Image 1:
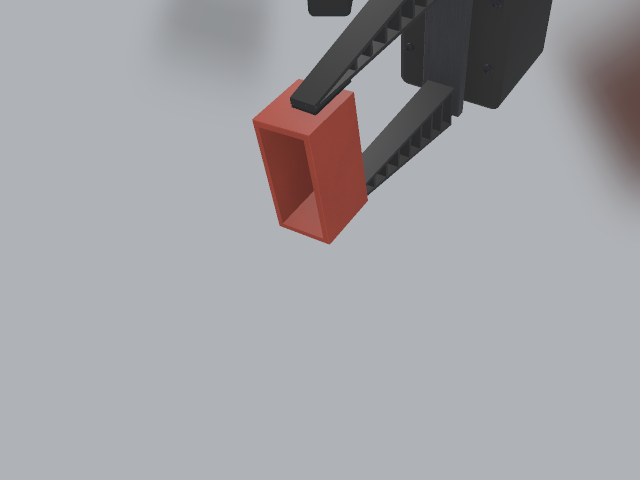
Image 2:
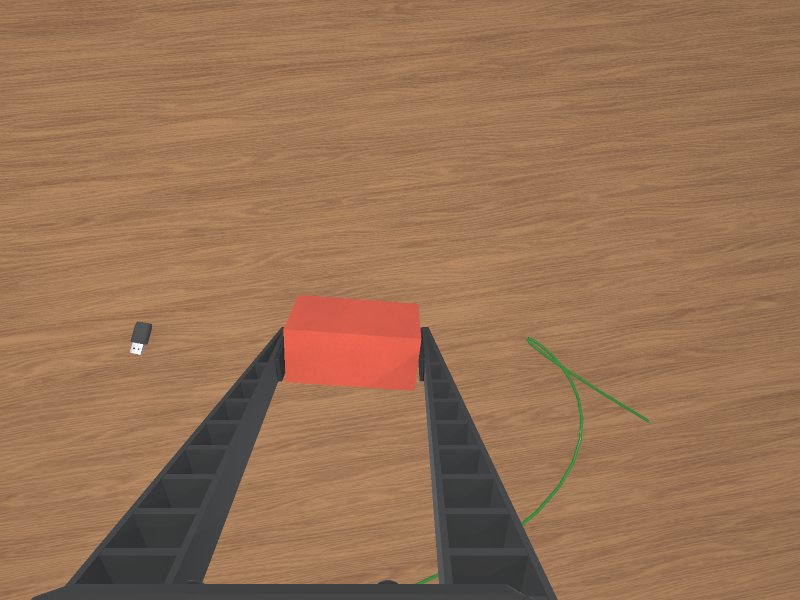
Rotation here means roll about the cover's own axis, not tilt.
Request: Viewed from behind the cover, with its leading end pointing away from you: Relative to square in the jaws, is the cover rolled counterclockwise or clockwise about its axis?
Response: clockwise
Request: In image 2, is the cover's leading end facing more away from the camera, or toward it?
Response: away
